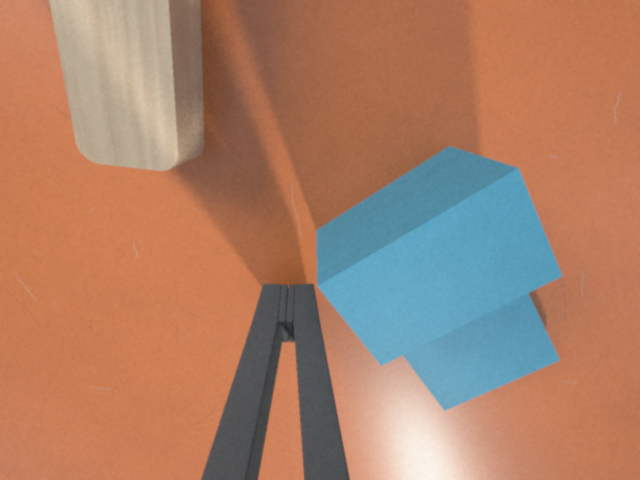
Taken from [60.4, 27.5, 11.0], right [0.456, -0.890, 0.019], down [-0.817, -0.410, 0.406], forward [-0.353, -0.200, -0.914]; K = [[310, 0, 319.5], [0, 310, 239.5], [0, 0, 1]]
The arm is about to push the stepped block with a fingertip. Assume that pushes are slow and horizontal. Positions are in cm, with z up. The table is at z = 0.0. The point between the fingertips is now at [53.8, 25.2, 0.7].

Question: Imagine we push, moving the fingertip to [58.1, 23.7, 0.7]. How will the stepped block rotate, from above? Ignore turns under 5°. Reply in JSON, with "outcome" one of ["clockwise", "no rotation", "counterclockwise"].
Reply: {"outcome": "clockwise"}

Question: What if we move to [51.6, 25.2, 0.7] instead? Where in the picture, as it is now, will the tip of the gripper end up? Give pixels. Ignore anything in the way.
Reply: [267, 335]
